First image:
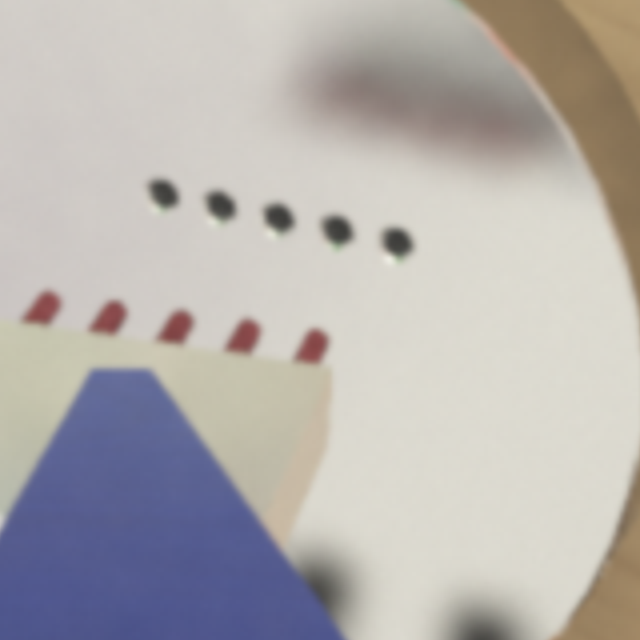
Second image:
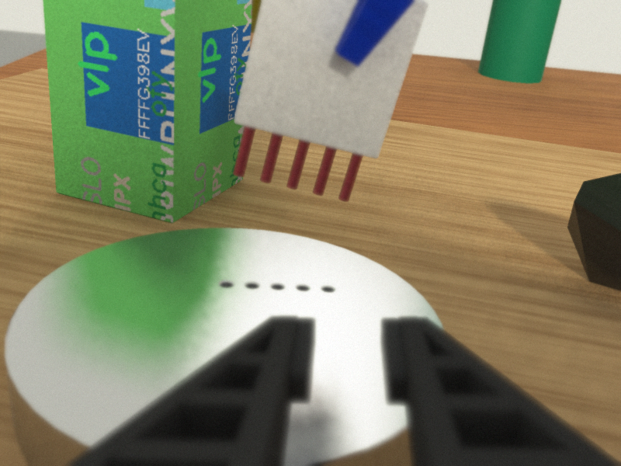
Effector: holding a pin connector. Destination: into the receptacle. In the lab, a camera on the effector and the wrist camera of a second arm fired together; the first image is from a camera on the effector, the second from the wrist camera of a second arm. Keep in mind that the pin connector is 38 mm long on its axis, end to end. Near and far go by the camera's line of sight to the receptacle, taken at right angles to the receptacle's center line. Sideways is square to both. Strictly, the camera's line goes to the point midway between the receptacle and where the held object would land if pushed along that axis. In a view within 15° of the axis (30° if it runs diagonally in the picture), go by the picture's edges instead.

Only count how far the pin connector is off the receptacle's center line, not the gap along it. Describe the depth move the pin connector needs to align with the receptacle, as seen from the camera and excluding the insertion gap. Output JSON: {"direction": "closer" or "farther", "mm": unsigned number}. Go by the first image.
{"direction": "farther", "mm": 0.8}
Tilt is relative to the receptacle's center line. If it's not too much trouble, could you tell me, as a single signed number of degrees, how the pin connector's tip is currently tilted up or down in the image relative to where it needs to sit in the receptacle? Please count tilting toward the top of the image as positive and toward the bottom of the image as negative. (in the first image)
+8°
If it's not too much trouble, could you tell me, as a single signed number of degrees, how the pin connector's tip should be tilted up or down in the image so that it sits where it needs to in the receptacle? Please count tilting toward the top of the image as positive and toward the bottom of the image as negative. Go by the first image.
-8°
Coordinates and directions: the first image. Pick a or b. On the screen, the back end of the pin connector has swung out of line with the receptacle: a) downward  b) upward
a
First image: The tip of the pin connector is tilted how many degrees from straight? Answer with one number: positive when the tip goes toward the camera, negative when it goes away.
-7°
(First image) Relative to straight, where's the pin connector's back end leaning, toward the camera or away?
It's leaning toward the camera.
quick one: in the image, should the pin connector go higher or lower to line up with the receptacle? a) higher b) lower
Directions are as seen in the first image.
a
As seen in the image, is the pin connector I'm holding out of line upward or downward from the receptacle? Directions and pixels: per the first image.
downward
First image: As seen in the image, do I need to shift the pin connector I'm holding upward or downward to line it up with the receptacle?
upward
